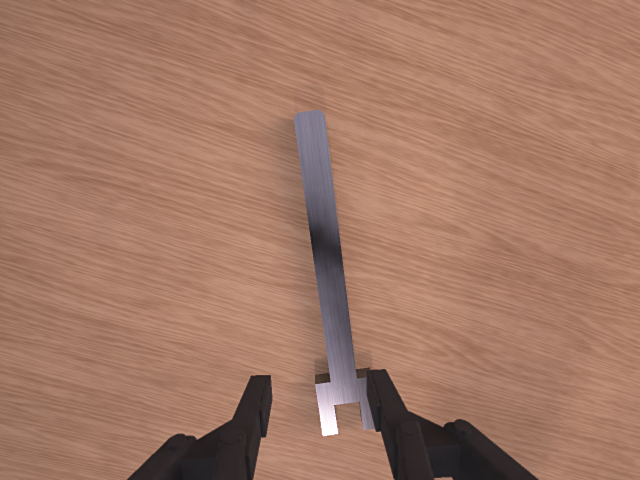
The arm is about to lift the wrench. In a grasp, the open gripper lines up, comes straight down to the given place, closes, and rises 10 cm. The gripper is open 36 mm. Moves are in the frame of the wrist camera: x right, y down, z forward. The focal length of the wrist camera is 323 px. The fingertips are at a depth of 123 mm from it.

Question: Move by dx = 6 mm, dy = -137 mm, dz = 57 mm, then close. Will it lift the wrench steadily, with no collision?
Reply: No
